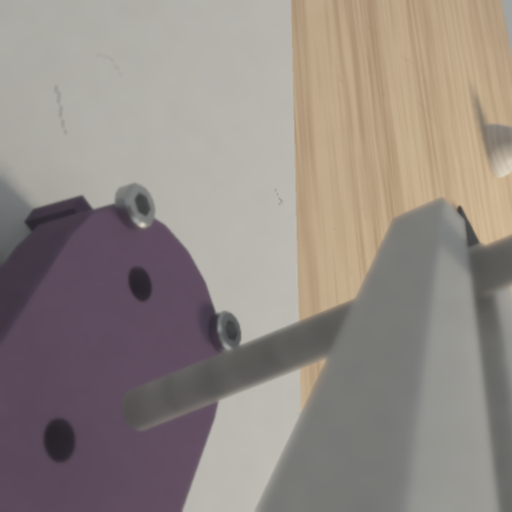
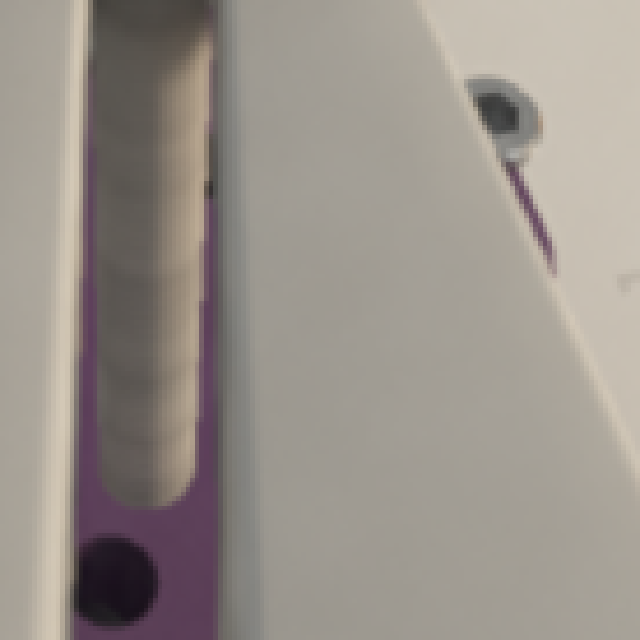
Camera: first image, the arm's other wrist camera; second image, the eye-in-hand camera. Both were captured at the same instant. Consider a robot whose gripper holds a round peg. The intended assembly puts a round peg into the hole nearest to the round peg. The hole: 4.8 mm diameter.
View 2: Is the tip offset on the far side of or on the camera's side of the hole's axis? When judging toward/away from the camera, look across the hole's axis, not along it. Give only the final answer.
Far side
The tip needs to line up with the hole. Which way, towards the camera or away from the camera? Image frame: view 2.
Towards
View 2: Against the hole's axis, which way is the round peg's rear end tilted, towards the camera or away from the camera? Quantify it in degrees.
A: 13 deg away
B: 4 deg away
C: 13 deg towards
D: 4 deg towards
D
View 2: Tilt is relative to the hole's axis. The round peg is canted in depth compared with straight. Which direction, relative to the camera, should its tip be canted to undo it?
Toward the camera
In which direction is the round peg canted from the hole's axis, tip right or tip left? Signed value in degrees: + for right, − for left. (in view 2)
+10
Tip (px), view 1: (134,410)
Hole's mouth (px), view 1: (59,440)
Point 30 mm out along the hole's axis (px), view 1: (315,378)
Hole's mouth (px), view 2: (111,581)
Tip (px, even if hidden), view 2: (146,469)
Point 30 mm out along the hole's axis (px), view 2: (247,252)
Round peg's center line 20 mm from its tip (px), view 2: (149,238)
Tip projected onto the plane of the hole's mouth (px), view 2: (112,552)
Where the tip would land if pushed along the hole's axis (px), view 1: (64,427)
